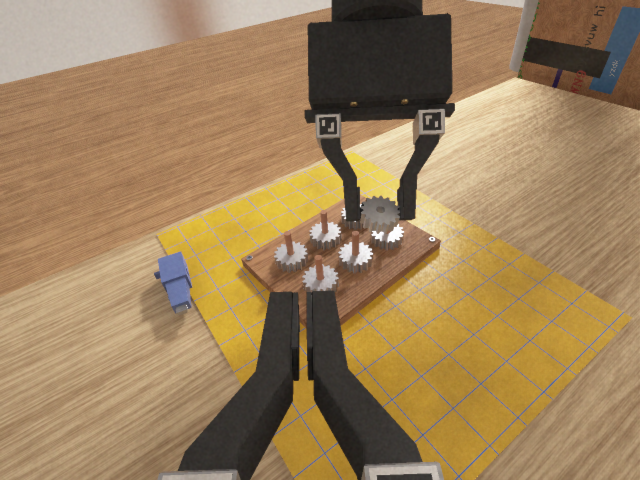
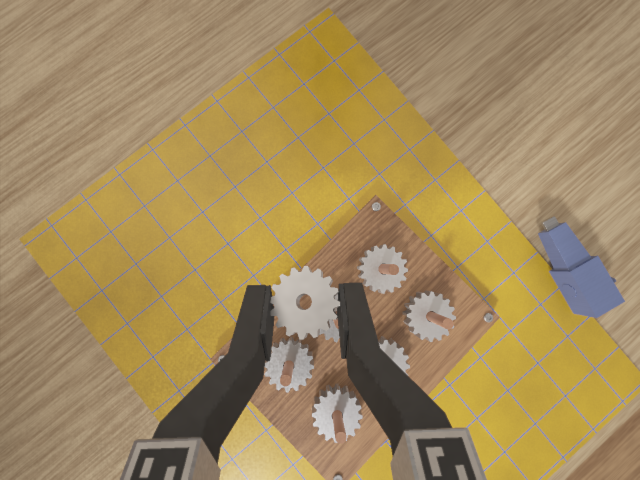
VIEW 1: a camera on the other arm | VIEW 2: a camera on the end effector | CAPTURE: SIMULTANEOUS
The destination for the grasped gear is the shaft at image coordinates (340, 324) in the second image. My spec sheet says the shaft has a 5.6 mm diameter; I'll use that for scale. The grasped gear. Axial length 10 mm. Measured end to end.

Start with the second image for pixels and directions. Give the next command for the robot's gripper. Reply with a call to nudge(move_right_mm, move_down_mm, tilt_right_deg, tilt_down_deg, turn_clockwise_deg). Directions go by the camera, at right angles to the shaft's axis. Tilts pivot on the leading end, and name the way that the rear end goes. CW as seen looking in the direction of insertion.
nudge(16.5, 13.9, 7, 8, 0)
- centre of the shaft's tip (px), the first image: (355, 233)
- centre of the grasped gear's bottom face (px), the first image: (378, 219)
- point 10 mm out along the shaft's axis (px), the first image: (355, 223)
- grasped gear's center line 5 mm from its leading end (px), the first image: (379, 214)
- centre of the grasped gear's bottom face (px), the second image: (307, 302)
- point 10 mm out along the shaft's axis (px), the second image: (342, 328)
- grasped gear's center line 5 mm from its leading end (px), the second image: (305, 302)
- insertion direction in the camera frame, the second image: [-0.03, 0.08, 1.00]
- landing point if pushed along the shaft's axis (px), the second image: (307, 296)
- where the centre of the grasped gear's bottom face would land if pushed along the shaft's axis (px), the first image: (377, 245)
